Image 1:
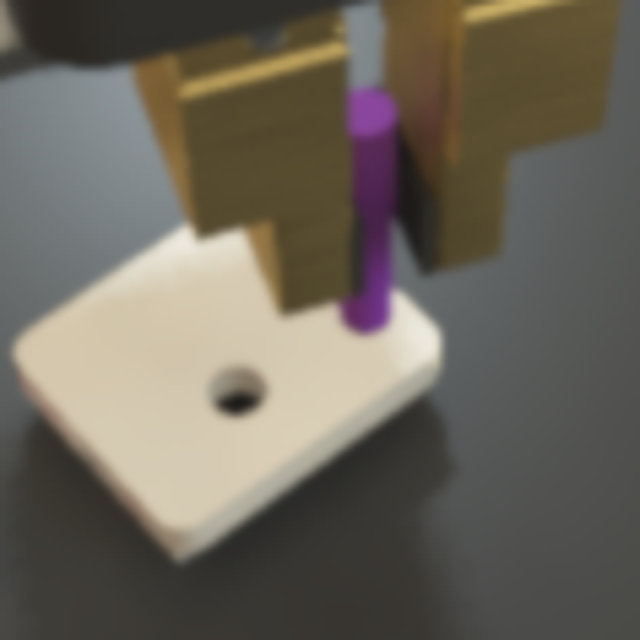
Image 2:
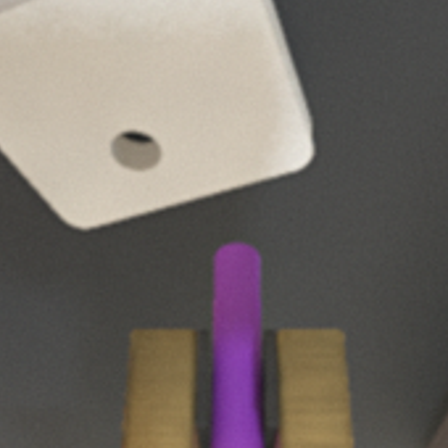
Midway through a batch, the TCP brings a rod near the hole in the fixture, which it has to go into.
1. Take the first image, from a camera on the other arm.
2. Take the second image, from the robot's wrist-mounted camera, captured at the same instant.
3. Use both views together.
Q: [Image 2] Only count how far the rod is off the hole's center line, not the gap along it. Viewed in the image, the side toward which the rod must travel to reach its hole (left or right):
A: Left
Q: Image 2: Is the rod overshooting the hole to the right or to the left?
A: right
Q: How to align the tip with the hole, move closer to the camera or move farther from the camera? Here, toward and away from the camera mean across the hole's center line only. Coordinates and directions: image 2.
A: closer
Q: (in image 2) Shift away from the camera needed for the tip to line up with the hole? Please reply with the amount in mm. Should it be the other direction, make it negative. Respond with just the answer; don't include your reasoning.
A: -4
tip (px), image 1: [365, 312]
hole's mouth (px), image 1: [236, 390]
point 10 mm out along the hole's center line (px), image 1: [233, 355]
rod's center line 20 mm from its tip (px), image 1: [365, 232]
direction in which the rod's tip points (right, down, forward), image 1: [-0.01, 0.48, 0.88]
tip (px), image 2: [237, 258]
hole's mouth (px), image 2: [136, 151]
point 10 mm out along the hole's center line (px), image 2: [132, 190]
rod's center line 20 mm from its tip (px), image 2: [237, 351]
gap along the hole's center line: 21 mm
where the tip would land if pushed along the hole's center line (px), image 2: [237, 176]
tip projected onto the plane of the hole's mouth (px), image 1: [365, 387]
